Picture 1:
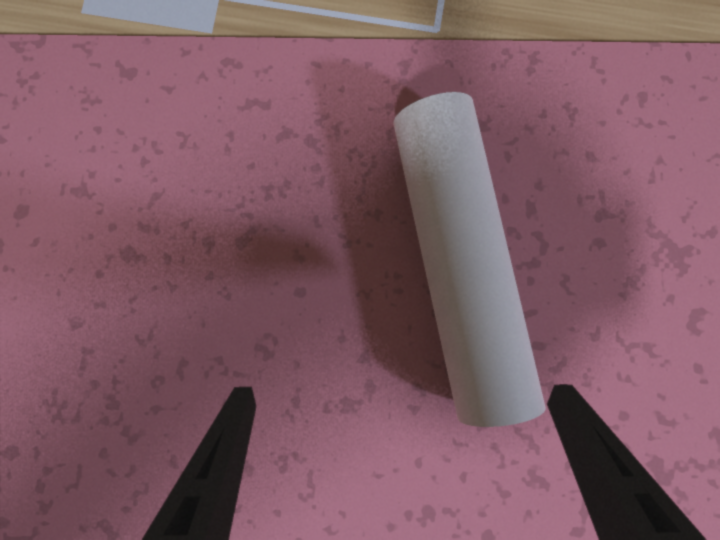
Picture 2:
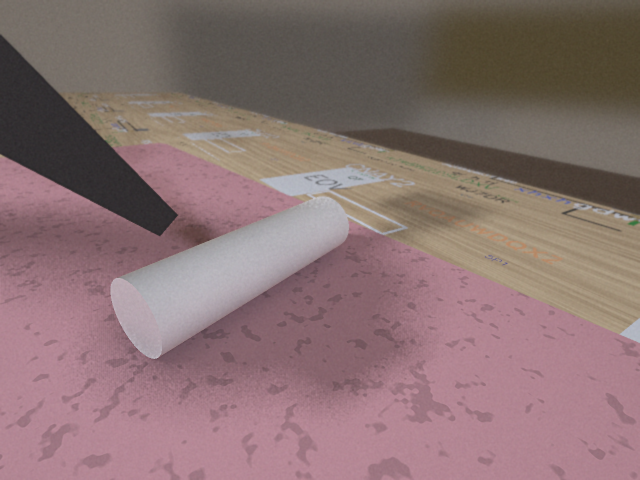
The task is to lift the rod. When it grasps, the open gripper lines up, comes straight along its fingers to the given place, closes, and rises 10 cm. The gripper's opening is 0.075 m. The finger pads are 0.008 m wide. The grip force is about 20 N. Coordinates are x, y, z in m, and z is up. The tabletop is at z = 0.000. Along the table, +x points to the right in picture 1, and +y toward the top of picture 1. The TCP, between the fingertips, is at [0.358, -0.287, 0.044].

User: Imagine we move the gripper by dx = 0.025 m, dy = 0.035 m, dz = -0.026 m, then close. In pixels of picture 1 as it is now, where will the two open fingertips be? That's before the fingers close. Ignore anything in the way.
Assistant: [355, 267] and [587, 265]

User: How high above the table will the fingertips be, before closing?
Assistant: 0.018 m

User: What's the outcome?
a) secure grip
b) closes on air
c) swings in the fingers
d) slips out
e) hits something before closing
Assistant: a

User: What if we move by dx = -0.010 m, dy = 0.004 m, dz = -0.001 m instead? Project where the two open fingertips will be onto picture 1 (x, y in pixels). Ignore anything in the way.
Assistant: [216, 378] and [507, 376]

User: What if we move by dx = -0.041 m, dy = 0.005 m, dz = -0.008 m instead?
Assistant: [112, 371] and [386, 368]

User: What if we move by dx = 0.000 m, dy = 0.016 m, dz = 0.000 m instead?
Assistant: [255, 332] and [547, 330]

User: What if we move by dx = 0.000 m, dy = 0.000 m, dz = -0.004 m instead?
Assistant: [258, 393] and [543, 391]

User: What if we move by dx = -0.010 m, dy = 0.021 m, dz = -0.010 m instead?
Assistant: [229, 311] and [494, 309]

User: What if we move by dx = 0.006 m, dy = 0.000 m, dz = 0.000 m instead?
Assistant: [279, 396] and [575, 394]

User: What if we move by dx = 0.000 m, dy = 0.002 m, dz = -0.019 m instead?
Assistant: [270, 377] and [521, 375]

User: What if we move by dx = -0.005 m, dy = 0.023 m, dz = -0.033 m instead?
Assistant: [265, 306] and [488, 304]
